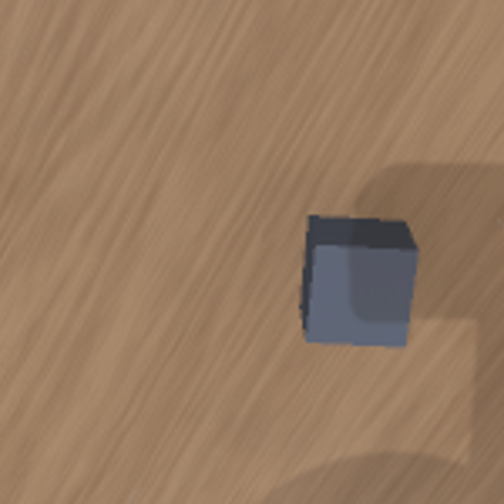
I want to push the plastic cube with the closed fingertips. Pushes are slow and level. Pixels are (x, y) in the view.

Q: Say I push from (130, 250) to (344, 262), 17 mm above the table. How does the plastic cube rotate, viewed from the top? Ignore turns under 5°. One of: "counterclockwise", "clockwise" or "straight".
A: clockwise
